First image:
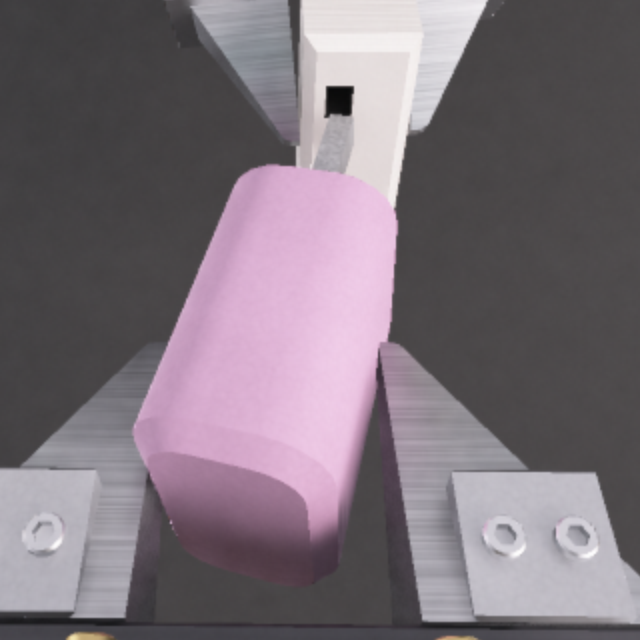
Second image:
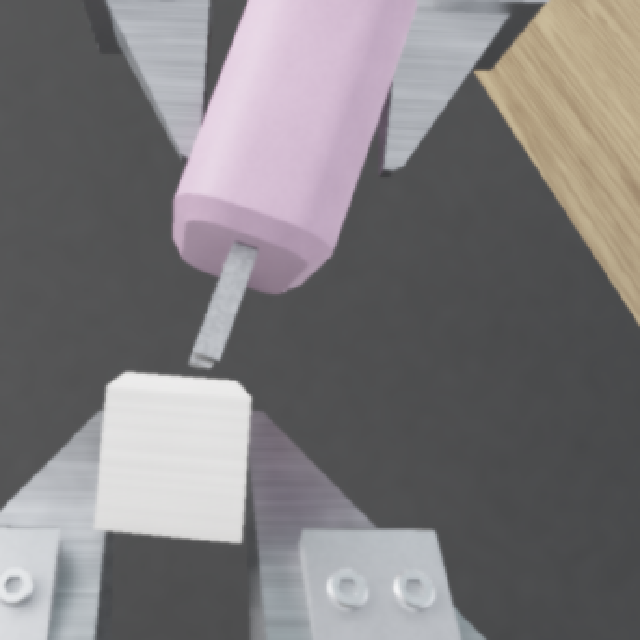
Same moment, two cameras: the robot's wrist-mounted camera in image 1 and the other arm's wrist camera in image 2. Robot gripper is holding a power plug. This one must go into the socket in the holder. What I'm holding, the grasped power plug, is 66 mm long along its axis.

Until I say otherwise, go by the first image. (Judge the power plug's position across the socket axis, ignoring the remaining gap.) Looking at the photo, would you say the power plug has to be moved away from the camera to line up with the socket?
No

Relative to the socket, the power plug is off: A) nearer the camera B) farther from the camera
B

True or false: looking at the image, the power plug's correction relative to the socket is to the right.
False

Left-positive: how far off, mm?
-1.1 mm

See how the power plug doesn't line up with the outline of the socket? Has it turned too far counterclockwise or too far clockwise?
counterclockwise

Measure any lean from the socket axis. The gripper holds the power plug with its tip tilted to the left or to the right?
The tip is tilted to the right.

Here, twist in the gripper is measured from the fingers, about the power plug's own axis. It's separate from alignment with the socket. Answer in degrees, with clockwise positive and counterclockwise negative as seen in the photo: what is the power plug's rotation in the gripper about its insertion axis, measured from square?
-4°

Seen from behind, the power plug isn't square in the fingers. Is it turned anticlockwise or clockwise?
anticlockwise
